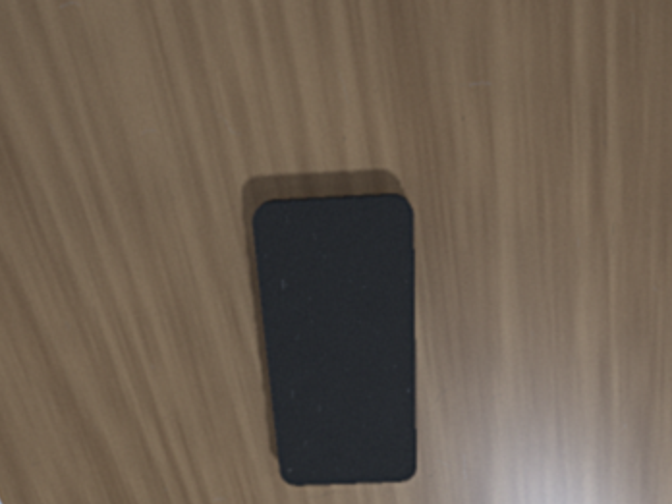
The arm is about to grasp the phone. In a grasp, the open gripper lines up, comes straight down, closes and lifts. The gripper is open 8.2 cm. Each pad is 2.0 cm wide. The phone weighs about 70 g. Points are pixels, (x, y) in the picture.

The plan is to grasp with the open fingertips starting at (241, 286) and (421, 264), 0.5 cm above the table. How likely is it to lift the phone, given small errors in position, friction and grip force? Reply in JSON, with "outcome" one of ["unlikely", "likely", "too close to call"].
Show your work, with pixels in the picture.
Way in: clear.
The fingers overlap it by 0.4 cm from their tips.
Width at the pads: 7.0 cm
Once gripped, the pads press on it head-on.
Weight: about 70 g
Center of mass: (341, 351), 3.8 cm horizontally from the middle of where it's gripped
The pads can hold that.
Answer: {"outcome": "likely"}
